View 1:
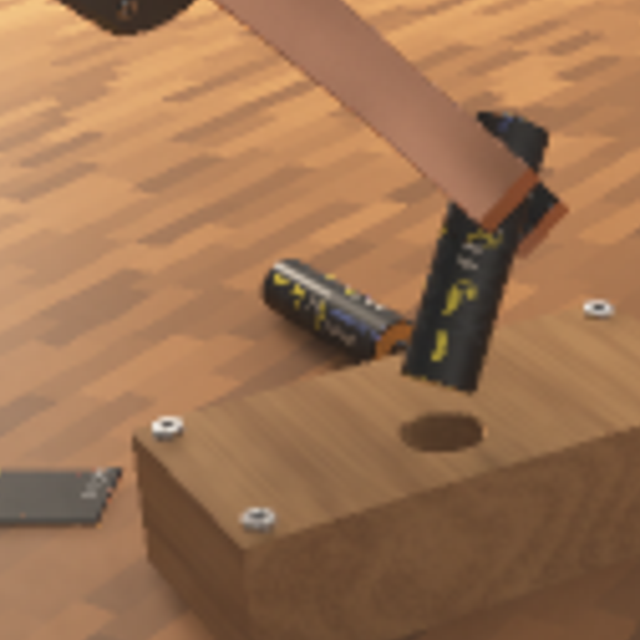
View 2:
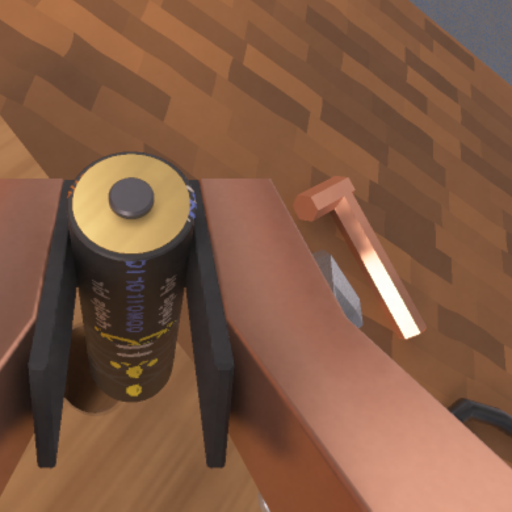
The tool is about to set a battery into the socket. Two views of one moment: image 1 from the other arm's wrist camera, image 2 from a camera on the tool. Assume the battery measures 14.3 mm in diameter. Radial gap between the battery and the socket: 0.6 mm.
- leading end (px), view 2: (131, 360)
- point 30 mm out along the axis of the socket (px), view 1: (438, 281)
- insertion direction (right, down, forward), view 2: [-0.53, 0.40, 0.75]
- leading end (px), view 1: (437, 385)
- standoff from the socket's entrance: 10.1 mm
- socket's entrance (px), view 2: (94, 367)
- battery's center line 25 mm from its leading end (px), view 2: (131, 298)
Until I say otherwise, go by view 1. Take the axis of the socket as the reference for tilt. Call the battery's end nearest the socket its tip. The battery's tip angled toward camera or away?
toward
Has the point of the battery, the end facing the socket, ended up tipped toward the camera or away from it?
Toward the camera
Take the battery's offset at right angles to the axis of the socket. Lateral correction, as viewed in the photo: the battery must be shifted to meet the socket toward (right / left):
Right
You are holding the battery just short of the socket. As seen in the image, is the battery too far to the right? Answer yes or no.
No
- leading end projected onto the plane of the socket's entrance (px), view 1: (438, 435)
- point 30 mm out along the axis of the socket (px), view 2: (193, 334)
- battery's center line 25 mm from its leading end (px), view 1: (474, 253)
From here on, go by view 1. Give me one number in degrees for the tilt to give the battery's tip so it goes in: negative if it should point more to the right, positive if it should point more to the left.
-17°
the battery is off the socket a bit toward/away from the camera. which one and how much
toward, 1.4 mm
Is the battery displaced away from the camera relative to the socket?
No
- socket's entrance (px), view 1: (442, 431)
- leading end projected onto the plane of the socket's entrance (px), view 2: (102, 369)
